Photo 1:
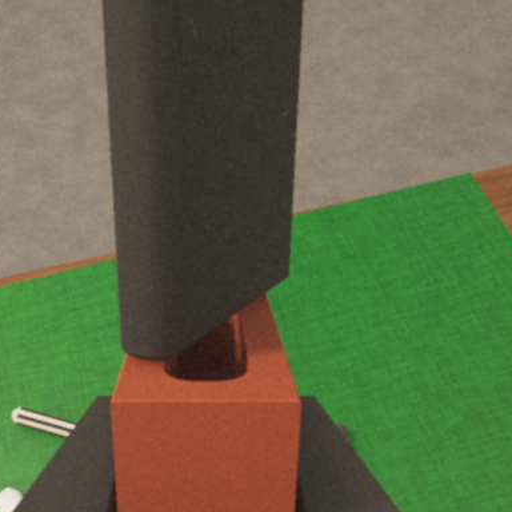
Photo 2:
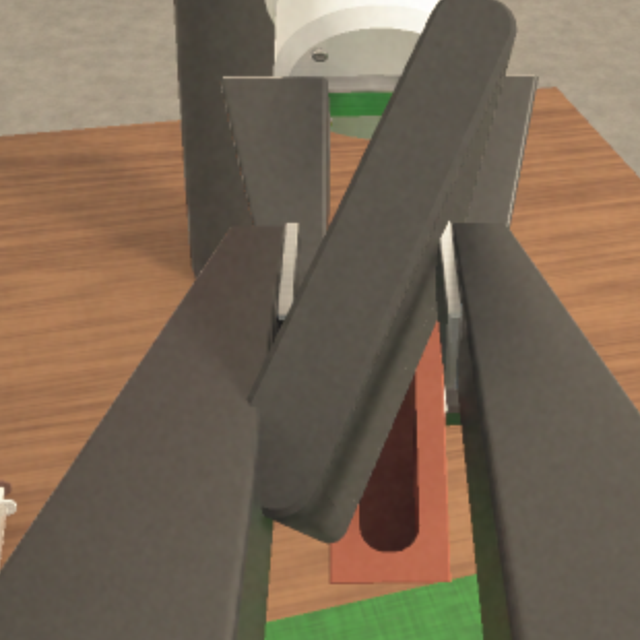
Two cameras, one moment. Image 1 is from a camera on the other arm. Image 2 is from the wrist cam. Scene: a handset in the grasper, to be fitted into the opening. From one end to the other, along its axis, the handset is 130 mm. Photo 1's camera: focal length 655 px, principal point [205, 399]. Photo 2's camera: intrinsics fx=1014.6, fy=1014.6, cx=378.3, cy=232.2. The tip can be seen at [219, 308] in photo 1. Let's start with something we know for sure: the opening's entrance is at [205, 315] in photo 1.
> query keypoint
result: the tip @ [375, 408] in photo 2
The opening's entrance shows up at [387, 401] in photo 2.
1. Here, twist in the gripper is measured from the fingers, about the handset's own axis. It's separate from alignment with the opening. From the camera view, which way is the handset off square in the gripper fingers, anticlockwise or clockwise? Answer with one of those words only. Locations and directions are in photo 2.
clockwise

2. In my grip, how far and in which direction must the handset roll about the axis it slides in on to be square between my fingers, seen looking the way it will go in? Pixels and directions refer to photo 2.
24° counterclockwise

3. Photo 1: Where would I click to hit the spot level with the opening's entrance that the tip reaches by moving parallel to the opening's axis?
[219, 313]

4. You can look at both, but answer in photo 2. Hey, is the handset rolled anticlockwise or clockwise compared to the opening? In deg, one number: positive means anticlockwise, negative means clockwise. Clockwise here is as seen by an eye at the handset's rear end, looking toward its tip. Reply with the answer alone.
-24

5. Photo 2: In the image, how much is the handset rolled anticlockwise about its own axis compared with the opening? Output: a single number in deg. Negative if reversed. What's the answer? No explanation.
-24

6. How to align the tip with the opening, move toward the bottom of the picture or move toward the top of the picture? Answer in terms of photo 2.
Up

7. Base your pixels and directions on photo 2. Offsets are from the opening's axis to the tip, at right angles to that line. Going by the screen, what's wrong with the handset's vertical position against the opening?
It's low

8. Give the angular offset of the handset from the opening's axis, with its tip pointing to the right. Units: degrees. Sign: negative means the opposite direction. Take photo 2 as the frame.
0

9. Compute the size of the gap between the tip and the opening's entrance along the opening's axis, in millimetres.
1

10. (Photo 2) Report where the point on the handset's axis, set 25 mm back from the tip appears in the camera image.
[375, 390]

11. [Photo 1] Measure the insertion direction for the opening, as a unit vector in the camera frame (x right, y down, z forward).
[0.00, 0.91, 0.41]

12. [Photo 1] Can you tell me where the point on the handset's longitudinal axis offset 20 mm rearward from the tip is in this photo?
[220, 201]

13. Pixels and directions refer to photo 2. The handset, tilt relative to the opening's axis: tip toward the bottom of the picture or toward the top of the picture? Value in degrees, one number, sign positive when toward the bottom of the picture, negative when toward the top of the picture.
0

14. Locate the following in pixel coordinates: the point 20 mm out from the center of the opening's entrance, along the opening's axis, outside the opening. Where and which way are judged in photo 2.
[388, 386]

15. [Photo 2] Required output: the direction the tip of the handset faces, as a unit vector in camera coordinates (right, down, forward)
[-0.01, 0.31, 0.95]

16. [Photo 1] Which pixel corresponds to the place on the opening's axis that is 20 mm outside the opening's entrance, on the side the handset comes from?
[205, 208]

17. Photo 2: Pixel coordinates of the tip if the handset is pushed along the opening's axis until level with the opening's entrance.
[375, 409]
